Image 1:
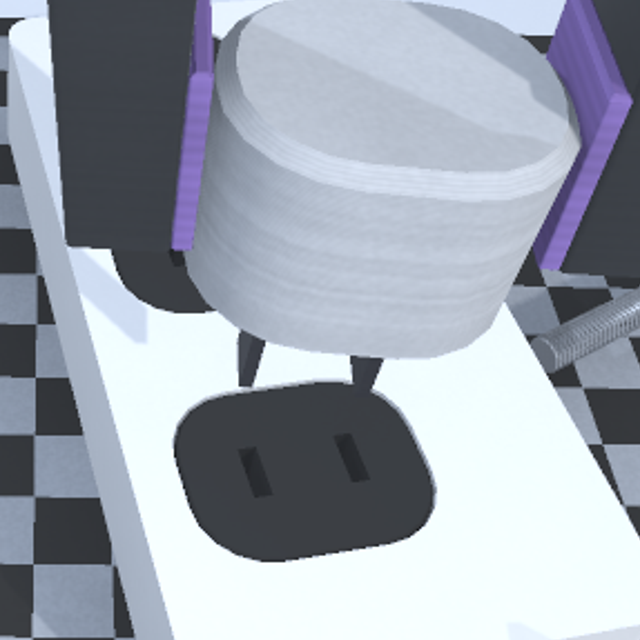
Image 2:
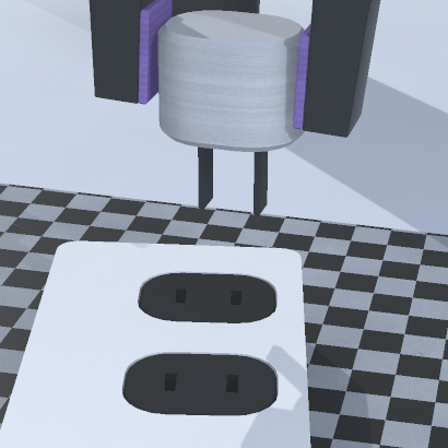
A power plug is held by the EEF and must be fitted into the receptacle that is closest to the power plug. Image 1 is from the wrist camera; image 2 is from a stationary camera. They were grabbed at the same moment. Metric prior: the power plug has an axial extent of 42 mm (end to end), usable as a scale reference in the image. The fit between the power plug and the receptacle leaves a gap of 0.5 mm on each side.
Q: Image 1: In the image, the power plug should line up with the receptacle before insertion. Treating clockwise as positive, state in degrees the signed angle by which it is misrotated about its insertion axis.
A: +15°
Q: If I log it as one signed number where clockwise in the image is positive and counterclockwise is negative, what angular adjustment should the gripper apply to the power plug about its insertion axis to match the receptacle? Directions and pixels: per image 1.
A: -15°
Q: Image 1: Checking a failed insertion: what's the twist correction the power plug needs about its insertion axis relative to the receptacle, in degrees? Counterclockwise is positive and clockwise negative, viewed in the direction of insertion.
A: 15°
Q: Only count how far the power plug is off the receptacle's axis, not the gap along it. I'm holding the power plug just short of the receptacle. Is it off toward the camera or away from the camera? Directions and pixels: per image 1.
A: It's off toward the camera.
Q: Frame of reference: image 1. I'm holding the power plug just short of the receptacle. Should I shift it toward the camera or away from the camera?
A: I should shift it away from the camera.
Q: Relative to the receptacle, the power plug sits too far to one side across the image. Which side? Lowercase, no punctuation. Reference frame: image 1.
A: left
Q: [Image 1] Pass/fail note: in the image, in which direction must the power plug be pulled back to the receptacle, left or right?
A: Right
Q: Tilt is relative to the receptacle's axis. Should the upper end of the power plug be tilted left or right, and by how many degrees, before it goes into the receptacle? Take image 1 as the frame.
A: Left, 2 degrees
